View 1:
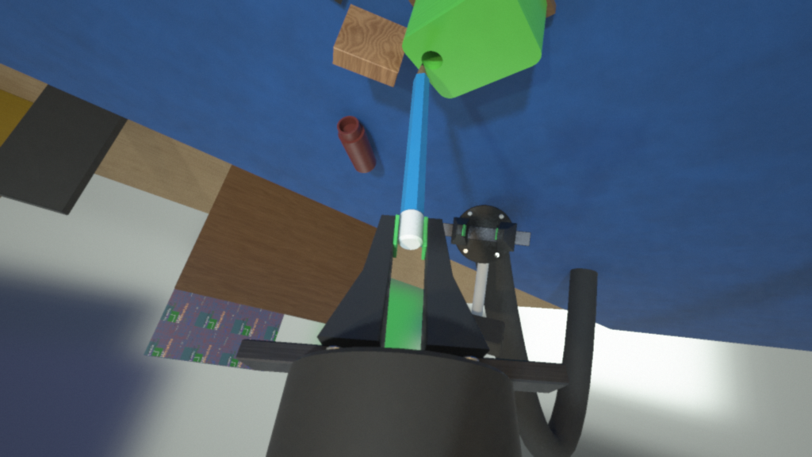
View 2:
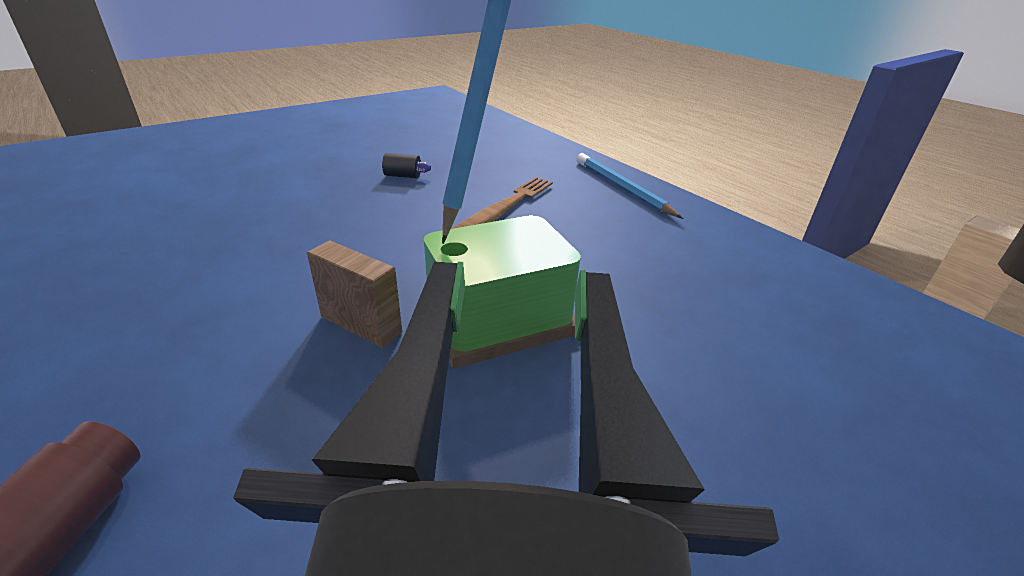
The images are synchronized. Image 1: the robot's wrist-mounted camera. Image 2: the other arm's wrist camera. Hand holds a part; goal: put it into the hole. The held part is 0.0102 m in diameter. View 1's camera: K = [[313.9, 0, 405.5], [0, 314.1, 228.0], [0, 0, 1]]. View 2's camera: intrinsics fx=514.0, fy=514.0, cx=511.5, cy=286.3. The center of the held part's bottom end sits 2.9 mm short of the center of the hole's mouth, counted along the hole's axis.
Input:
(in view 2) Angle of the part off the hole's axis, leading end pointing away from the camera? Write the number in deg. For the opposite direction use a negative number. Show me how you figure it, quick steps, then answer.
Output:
If it were straight, the part would be seen about 60° from end-on
It's seen about 73° from end-on
Its tail end leans 73 - 60 = 13° further from the camera, so its leading end points nearer to the camera
Answer: -13

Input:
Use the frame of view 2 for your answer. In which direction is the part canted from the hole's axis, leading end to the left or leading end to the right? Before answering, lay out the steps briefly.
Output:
Leading end at [443, 243]
50 mm back along its center line: [464, 151]
If it were straight, that would be at [438, 153]
The difference has a component of 26.1 px to the right
At about 2.04 px/mm, that's 26.1 / 2.04 = 12.8 mm
Its tail end leans asin(12.8 / 50) = 15° that way, so its leading end points to the left
Answer: left

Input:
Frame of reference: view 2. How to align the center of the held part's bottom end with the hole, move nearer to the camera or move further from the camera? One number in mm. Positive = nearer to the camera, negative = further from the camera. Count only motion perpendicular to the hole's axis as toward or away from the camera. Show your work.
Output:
View 2: leading end at [443, 243], hole at [454, 249]
View 1: leading end at [422, 63], hole at [432, 60]
Let g be the gap along the axis, d the offset away from view 2's camera, and s the offset to the right in view 2
s ≈ -5.9 mm
In view 2 it looks 3.0 mm out along the axis: 0.86 g + 0.51 d + 0.01 s = 3.0
In view 1 it looks 3.5 mm out along the axis: 0.68 g - 0.62 d - 0.39 s = 3.5
Solving: g = 2.9 mm, d = 1.2 mm
Answer: 1.2

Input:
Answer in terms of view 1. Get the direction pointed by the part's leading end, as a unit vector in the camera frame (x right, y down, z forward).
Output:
[0.07, -0.80, 0.59]

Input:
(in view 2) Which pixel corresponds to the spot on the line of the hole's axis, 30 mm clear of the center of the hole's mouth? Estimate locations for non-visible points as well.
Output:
[452, 198]

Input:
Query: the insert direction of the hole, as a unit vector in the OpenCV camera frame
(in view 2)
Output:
[-0.04, 0.82, 0.57]

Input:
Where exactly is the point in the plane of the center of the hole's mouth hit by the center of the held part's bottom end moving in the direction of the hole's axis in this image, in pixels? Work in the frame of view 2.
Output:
[443, 248]

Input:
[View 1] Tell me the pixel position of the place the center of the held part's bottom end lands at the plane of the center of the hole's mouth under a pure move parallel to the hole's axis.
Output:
[423, 60]

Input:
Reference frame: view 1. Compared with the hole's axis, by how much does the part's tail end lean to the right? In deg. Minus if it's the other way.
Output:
6

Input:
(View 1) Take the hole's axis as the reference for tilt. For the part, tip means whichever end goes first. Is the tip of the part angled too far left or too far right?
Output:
Too far left
